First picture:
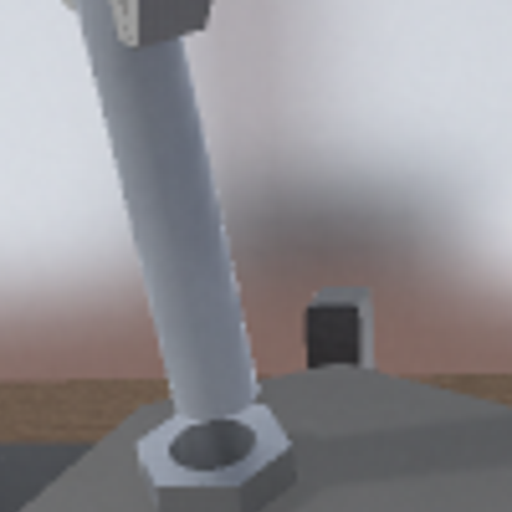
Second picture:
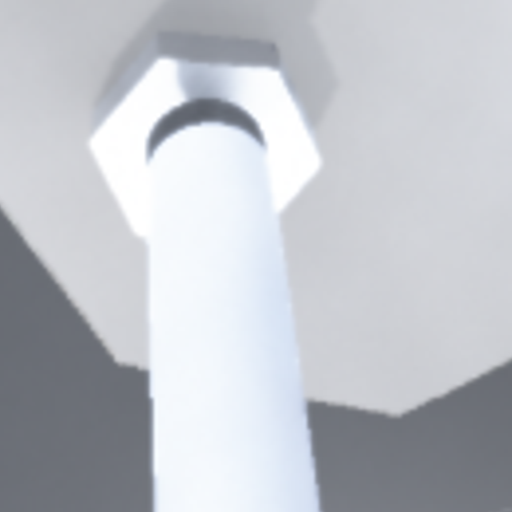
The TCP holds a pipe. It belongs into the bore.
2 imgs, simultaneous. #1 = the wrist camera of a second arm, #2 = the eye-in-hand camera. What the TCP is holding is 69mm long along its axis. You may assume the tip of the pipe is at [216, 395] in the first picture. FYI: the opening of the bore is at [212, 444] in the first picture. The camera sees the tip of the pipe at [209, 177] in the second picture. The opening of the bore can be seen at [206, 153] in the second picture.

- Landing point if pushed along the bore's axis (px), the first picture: [224, 440]
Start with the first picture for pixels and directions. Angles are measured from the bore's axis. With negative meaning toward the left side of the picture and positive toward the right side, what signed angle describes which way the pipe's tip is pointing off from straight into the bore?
+2°
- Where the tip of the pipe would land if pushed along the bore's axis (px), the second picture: [207, 137]
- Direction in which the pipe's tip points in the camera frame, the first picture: [0.23, 0.74, 0.64]
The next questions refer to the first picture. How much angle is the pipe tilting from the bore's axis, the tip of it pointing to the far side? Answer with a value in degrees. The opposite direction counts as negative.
2
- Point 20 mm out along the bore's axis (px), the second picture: [212, 274]
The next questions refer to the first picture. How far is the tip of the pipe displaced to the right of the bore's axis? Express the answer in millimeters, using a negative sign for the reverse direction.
1.6
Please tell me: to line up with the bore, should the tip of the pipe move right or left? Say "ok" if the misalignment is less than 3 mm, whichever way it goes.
ok
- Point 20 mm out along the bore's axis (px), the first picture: [188, 315]
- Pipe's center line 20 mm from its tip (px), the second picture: [221, 316]
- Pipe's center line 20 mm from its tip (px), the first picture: [186, 265]
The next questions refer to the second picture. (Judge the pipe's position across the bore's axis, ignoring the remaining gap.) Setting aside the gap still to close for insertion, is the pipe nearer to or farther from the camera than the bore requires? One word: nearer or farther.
nearer
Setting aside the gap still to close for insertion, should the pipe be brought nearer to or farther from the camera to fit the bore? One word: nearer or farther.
farther
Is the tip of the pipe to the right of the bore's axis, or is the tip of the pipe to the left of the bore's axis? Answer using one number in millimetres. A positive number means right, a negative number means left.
0.2
